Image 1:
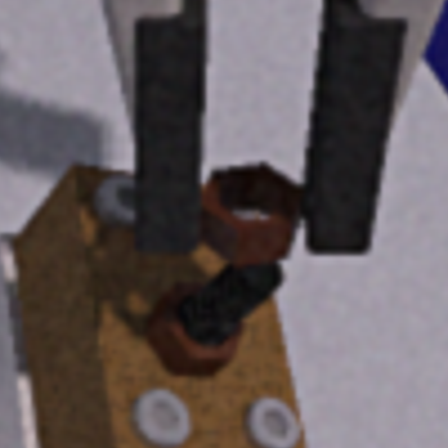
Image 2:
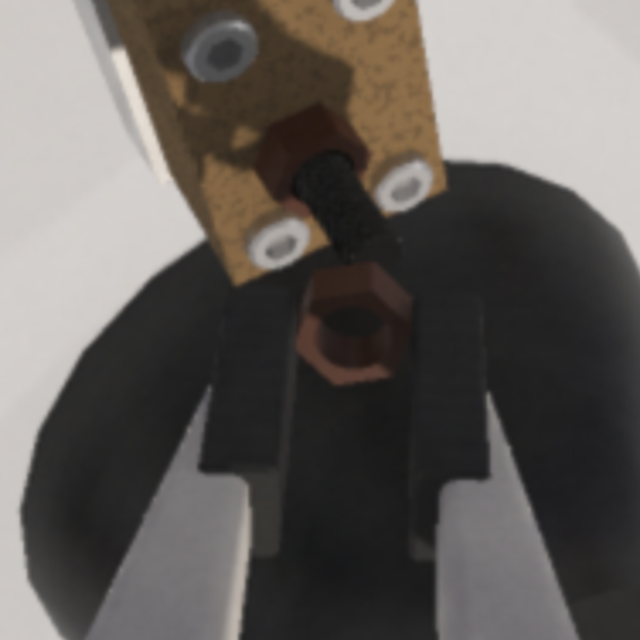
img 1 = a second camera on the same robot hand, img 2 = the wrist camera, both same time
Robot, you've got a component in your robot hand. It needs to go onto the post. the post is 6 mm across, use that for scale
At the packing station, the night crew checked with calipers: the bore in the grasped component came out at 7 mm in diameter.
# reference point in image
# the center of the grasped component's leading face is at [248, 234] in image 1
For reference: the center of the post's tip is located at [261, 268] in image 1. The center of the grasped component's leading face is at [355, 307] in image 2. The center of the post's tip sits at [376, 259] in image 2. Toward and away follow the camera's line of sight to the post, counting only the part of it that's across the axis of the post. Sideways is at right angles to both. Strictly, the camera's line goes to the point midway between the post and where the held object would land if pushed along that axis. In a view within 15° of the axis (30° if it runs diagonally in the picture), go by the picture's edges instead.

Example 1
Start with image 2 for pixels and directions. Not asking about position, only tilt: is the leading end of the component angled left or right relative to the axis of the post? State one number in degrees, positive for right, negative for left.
18.5
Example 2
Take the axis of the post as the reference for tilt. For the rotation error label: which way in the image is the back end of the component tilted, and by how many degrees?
Left, 18.5°
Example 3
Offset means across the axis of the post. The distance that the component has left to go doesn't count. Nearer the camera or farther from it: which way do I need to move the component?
Farther from it.
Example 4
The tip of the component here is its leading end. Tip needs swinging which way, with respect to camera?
Toward the camera.
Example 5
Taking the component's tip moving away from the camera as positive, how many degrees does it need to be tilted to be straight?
-25.1°
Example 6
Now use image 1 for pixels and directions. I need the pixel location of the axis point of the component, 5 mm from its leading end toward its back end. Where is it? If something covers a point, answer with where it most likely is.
[251, 195]
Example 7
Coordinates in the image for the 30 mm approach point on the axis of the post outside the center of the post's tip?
[441, 103]
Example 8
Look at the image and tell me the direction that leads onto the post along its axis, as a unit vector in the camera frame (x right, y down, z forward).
[-0.46, 0.41, 0.79]
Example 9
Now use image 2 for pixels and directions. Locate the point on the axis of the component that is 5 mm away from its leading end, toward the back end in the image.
[353, 337]
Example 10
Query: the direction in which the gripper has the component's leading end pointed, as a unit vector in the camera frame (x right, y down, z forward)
[-0.06, -0.59, 0.81]
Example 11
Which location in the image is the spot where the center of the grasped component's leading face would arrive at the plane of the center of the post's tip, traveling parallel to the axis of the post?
[333, 273]
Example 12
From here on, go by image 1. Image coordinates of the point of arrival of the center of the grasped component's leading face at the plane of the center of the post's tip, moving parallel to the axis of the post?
[225, 256]
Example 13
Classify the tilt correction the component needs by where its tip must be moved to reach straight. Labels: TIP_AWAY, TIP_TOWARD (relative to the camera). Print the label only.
TIP_TOWARD
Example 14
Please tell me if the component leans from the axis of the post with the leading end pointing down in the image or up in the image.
Down
